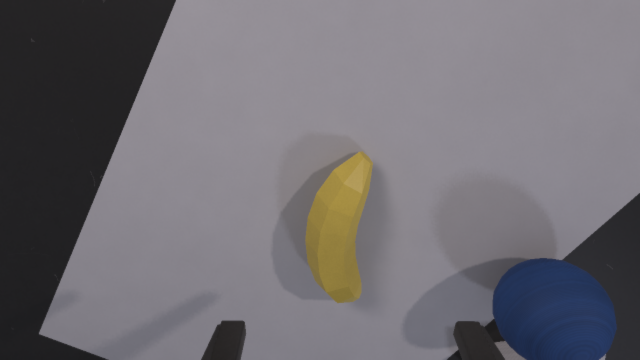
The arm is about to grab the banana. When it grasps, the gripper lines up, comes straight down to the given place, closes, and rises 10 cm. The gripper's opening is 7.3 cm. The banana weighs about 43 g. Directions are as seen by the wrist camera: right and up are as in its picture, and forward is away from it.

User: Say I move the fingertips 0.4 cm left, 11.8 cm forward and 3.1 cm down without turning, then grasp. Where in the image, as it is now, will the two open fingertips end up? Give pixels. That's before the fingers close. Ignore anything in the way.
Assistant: (274, 306) and (385, 307)

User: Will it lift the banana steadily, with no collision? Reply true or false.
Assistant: false

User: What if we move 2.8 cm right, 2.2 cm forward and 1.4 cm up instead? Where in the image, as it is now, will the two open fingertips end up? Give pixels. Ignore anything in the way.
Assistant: (325, 272) and (504, 273)

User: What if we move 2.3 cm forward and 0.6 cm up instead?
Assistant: (257, 291) and (435, 291)

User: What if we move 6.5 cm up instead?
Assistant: (245, 140) and (453, 141)

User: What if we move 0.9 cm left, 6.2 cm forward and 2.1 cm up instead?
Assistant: (252, 240) and (395, 241)

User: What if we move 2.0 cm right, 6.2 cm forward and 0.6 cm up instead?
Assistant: (308, 268) and (451, 269)

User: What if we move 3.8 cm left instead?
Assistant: (138, 326) and (346, 327)

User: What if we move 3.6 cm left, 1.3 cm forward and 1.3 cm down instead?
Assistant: (159, 348) and (349, 349)
